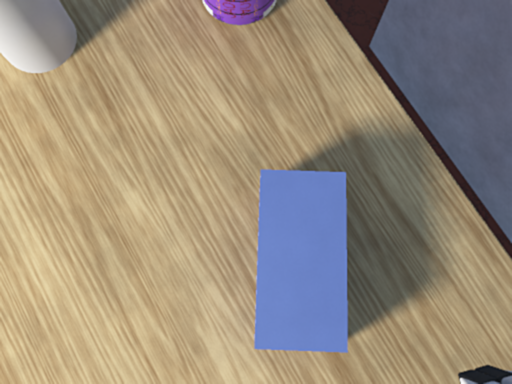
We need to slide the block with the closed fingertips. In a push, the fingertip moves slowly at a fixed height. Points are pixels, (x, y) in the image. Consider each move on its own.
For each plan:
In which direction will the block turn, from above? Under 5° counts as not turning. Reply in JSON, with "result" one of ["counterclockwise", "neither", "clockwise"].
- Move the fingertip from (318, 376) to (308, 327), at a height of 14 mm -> {"result": "neither"}
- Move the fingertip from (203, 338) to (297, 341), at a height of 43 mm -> {"result": "counterclockwise"}
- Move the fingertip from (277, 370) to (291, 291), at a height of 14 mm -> {"result": "neither"}
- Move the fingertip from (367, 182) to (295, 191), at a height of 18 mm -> {"result": "counterclockwise"}
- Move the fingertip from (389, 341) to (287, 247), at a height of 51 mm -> {"result": "clockwise"}
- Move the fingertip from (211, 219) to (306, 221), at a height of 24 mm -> {"result": "clockwise"}
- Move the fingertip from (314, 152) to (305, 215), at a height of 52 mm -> {"result": "neither"}
